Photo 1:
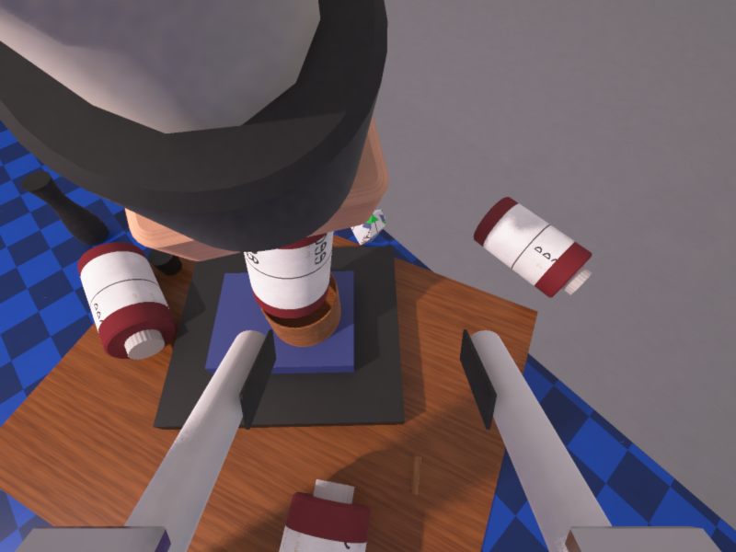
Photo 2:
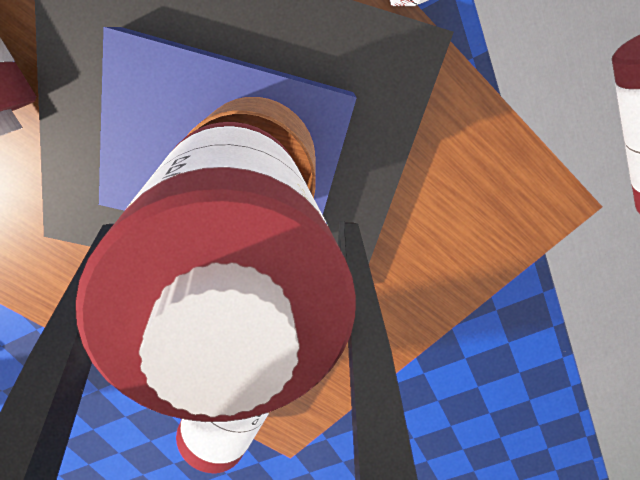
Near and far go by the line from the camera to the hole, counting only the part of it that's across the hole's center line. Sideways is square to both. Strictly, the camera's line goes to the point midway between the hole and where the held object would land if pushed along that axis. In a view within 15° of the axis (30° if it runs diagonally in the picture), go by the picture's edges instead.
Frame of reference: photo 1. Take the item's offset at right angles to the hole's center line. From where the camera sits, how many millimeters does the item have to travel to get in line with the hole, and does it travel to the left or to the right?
4 mm, to the right
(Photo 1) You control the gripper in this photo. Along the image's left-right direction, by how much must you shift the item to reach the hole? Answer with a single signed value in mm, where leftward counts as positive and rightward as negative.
-4 mm
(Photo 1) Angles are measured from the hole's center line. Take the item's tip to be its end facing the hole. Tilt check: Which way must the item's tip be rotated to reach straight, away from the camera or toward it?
The tip must be rotated 2° away from the camera.
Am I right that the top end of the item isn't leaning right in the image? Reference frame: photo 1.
No
